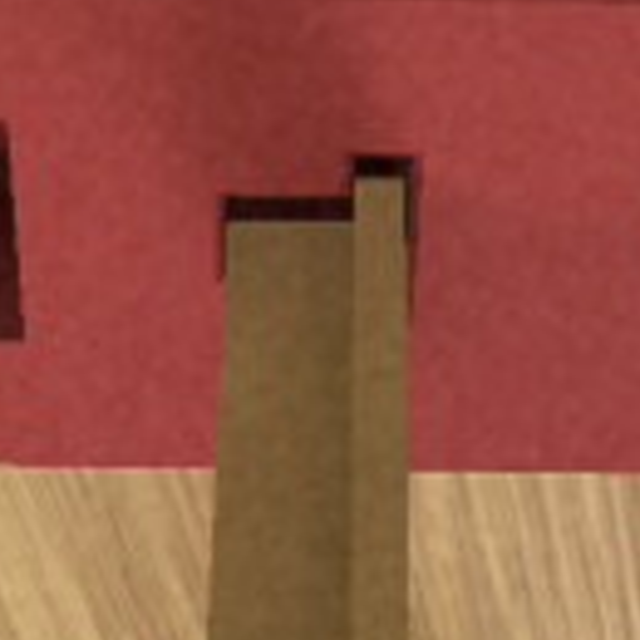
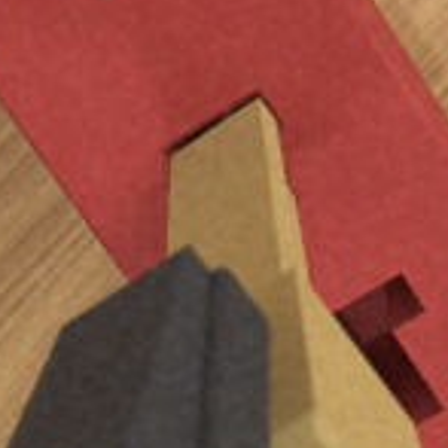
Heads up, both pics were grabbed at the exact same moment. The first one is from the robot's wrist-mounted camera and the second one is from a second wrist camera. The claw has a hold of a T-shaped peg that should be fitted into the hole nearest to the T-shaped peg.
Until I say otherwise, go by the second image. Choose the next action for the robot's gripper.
Swing the T-shaped peg's rear end 2.4 degrees left, pivoting on its leading end. Turn it 2.1 degrees clockwise, as seen from its rear end. Move the T-shaped peg 1 mm left. Then slide it straight in.
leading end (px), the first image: x=315, y=252
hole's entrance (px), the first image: x=315, y=240
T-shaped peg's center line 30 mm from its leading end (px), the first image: x=310, y=533
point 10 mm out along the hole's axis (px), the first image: x=318, y=324
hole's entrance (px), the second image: x=240, y=169
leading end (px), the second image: x=245, y=167
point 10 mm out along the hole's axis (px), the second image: x=239, y=198
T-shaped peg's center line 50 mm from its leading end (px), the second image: x=262, y=356
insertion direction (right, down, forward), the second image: [0.00, -0.24, 0.97]
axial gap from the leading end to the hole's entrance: 0 mm
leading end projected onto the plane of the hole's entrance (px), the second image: x=245, y=166
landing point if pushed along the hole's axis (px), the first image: x=315, y=249
